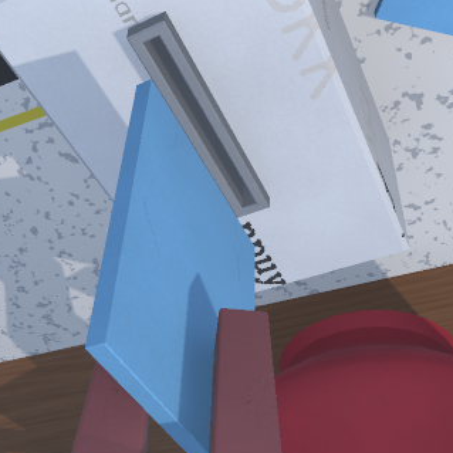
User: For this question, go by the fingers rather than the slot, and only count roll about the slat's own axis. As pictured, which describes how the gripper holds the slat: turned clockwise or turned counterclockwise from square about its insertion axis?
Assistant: It's held turned counterclockwise from square.
